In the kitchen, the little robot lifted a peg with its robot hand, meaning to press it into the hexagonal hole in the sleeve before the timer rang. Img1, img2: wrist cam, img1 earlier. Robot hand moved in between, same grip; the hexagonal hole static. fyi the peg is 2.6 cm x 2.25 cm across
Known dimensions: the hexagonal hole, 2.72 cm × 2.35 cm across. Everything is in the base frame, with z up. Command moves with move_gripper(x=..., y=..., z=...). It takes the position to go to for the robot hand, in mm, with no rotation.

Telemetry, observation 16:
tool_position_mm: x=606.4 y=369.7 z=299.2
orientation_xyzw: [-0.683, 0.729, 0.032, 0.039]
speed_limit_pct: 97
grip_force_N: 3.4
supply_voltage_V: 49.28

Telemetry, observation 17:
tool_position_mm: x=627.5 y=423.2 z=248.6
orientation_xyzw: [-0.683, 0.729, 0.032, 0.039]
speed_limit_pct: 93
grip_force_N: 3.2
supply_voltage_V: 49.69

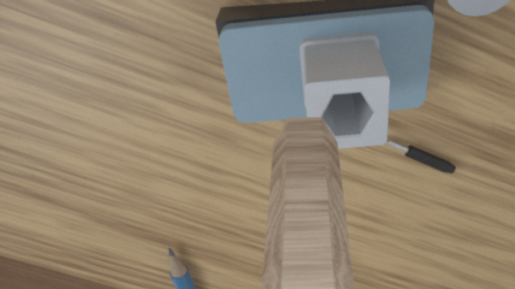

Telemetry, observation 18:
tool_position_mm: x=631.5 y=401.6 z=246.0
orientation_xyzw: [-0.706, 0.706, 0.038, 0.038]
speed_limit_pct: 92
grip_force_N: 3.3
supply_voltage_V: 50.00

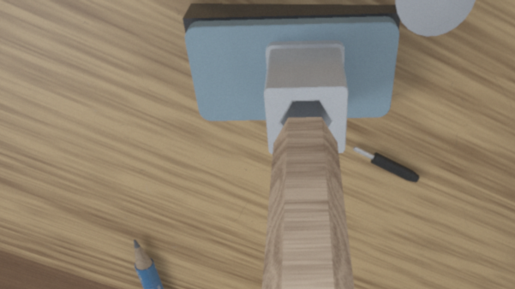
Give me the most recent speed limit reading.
92%

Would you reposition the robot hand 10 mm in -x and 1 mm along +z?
move_gripper(x=621.5, y=401.6, z=247.0)

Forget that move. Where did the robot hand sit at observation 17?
x=627.5 y=423.2 z=248.6
